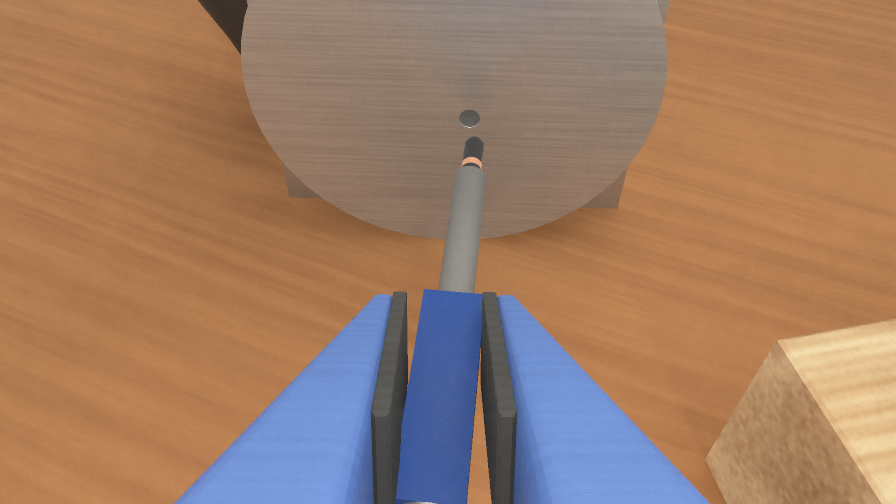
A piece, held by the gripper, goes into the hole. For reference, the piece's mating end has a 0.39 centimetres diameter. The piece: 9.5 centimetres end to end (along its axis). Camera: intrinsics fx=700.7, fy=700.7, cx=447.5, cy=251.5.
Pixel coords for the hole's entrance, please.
(469, 118)
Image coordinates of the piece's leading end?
(474, 141)
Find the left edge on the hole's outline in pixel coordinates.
(459, 118)
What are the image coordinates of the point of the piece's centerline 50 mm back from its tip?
(449, 348)
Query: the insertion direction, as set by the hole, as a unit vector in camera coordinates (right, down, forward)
[0.04, -0.74, 0.68]
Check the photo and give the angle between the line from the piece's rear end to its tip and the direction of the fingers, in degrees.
30°
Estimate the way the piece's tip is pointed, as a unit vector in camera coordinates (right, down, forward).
[0.10, -0.74, 0.66]
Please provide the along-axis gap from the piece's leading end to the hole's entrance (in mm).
7.5 mm
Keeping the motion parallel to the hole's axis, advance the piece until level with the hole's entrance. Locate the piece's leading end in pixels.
(475, 118)
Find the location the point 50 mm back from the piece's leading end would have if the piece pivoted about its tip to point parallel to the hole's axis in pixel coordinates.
(468, 346)
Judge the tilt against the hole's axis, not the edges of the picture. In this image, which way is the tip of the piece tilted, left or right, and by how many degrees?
Right, 3 degrees
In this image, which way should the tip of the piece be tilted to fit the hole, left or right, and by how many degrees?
Left, 3 degrees
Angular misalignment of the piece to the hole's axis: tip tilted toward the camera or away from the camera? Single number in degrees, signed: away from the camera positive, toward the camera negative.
-1
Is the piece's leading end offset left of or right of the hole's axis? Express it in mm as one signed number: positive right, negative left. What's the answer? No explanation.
1.2
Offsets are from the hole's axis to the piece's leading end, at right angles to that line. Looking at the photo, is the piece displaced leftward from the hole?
No
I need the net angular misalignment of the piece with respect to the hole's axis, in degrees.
4°
